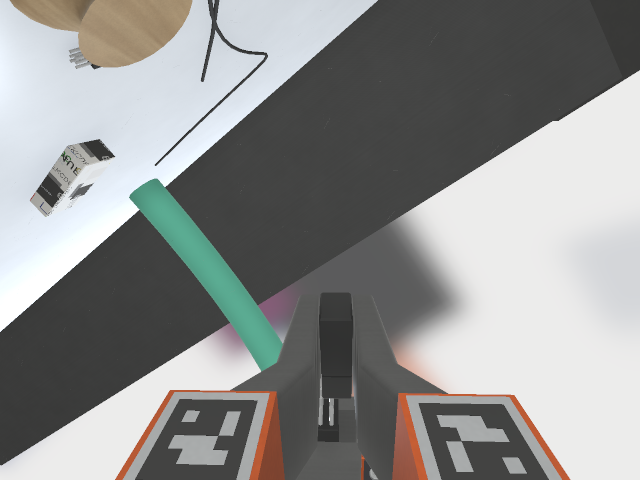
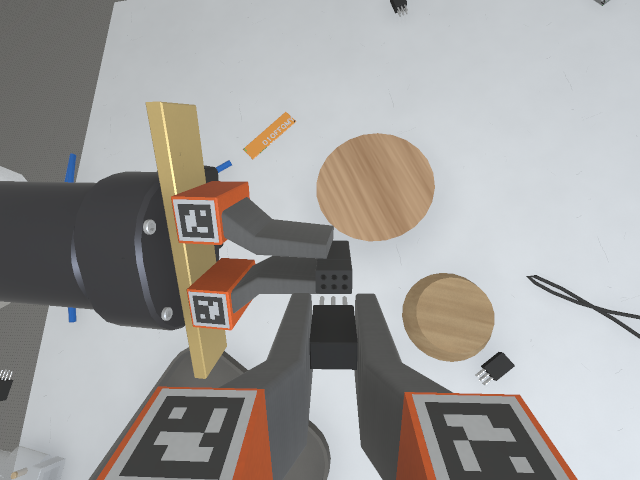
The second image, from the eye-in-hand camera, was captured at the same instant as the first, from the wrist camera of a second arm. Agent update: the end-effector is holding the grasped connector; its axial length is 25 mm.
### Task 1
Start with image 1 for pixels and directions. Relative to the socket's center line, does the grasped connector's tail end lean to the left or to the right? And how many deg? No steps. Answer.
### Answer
0 degrees
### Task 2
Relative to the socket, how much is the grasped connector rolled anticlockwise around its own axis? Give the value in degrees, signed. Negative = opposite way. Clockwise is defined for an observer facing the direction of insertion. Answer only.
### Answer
1
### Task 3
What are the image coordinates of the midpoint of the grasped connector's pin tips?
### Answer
[325, 397]
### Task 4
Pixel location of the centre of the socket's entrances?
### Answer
[336, 381]
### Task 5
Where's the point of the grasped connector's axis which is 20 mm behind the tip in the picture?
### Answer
[327, 437]
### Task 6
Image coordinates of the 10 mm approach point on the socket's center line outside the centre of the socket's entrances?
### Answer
[336, 403]
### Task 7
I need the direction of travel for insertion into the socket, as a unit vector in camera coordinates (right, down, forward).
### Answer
[-0.04, -0.89, -0.45]
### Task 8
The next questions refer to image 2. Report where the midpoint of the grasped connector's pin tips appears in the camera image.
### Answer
[333, 302]
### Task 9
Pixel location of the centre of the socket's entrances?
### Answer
[333, 282]
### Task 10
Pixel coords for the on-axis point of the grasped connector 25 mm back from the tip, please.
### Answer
[333, 356]
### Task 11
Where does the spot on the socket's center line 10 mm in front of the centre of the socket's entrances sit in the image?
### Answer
[334, 297]
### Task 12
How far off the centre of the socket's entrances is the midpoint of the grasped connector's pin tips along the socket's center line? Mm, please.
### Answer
7.2 mm
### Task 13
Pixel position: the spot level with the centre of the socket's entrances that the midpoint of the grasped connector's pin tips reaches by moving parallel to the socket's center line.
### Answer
[333, 291]
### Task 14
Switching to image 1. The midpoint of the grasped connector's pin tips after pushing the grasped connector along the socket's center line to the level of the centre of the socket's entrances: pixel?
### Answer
[325, 381]
